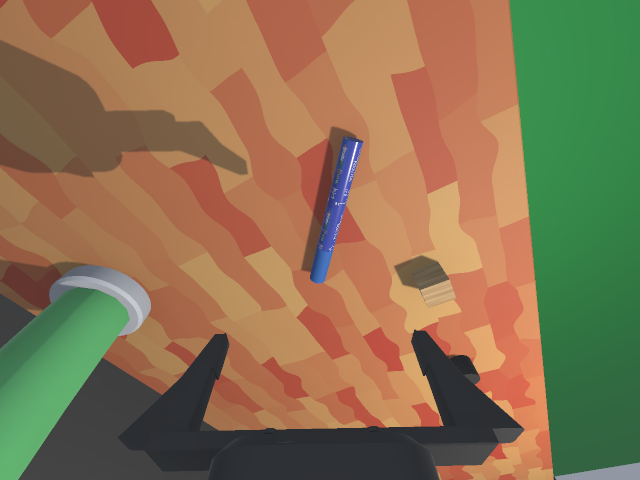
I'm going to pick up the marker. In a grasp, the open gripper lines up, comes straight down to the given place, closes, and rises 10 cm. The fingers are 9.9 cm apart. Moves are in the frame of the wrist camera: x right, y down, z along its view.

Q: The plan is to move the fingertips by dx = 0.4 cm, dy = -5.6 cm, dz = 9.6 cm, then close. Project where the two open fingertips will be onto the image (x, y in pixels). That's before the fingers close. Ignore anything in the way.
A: (270, 236) and (379, 234)

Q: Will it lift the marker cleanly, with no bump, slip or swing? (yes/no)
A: no
